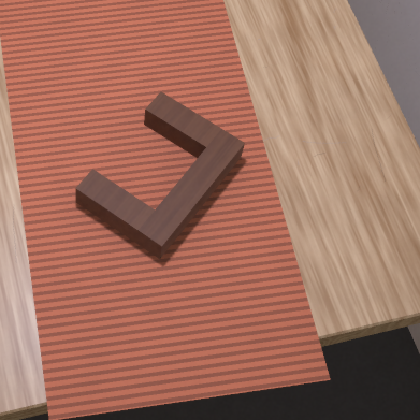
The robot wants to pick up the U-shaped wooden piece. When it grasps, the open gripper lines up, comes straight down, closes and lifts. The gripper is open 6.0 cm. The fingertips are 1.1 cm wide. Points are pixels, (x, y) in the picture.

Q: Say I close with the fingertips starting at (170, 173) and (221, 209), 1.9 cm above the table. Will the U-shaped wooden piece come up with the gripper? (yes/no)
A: yes
